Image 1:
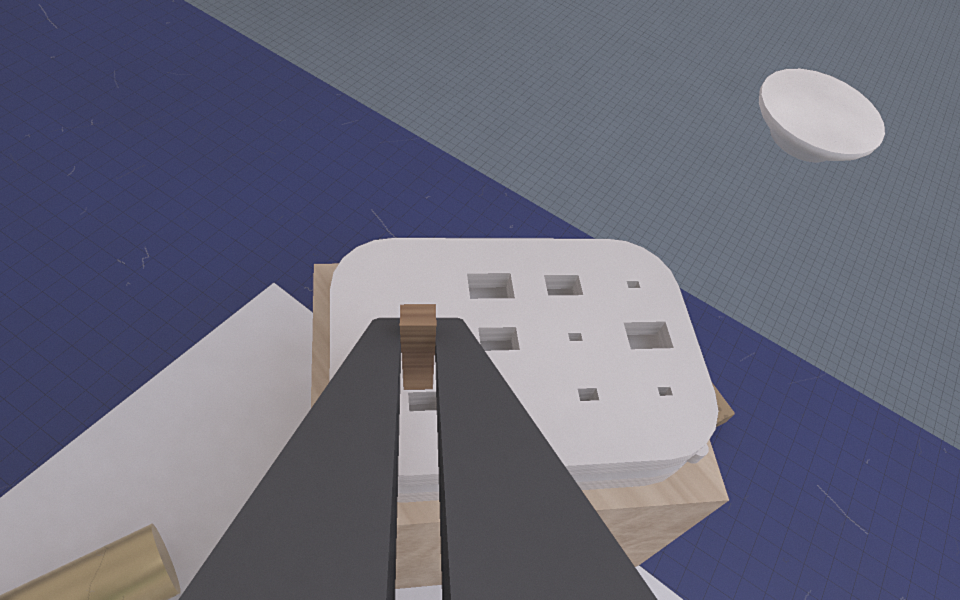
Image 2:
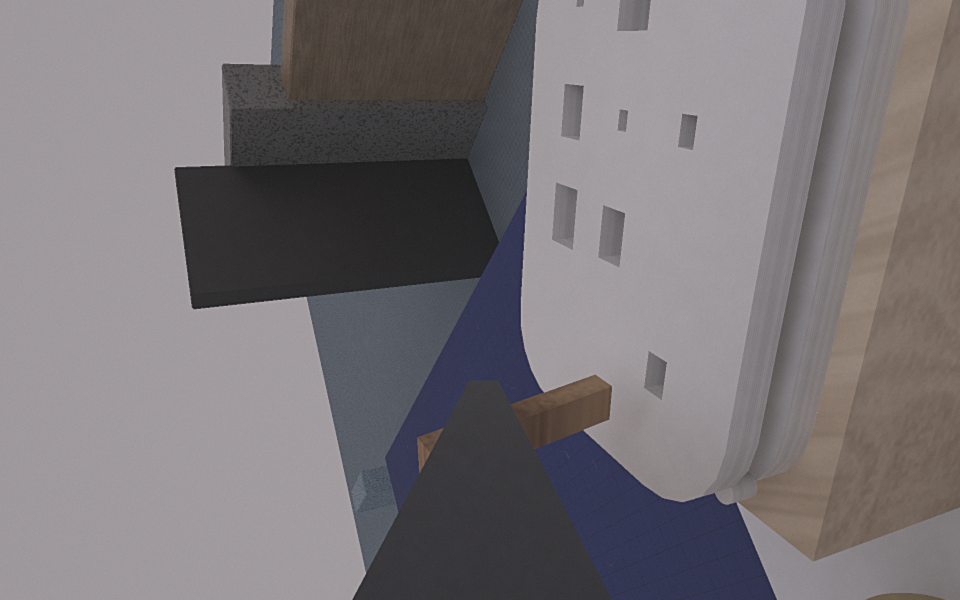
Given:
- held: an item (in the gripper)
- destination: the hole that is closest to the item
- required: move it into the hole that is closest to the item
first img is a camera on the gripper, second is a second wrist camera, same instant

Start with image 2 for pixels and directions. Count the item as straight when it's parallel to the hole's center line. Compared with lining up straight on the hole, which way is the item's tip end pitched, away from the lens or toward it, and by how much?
Away from the lens, 3°

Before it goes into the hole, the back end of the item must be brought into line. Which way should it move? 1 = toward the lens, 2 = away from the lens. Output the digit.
2

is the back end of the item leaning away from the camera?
no

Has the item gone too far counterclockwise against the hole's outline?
No

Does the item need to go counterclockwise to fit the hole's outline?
Yes

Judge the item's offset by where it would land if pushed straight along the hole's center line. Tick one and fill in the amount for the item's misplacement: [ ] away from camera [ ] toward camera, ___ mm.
Away from camera, 1.2 mm

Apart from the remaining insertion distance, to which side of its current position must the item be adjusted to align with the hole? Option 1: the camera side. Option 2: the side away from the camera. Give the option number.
1

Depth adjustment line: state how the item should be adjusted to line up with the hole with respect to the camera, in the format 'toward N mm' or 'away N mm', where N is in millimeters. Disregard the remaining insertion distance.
toward 1.2 mm

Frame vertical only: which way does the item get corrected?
Toward the top

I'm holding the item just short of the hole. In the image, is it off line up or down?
down

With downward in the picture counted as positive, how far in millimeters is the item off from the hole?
+2.0 mm

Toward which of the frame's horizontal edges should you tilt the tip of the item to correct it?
Toward the bottom edge
